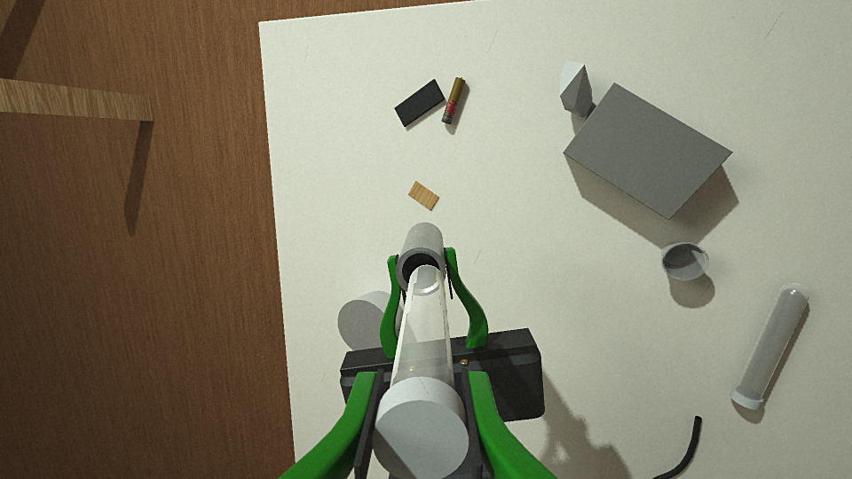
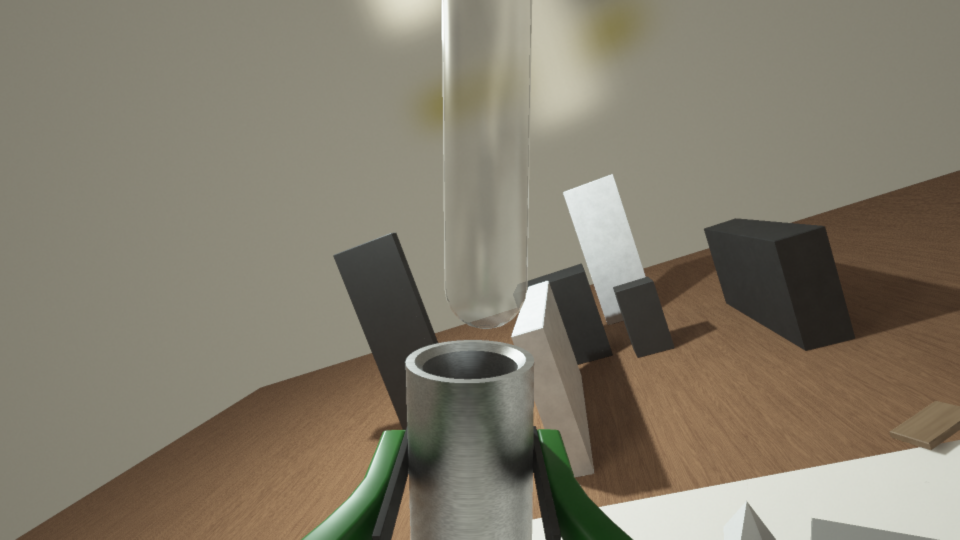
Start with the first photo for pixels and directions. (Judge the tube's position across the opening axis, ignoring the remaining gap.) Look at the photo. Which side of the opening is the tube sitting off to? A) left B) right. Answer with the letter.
B

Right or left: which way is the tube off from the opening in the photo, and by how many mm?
Right, 3.6 mm

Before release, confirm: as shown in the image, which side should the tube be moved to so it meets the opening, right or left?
Left
